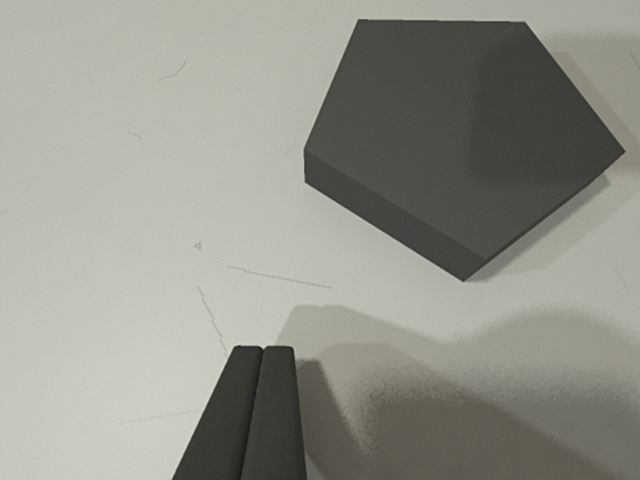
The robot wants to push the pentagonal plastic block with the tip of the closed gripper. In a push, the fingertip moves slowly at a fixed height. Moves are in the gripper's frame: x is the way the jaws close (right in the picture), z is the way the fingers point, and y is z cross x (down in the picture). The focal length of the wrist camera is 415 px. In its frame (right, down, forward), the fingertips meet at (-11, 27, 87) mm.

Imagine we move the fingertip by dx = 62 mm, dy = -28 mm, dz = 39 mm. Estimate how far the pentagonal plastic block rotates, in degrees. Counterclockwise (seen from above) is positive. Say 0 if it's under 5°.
34
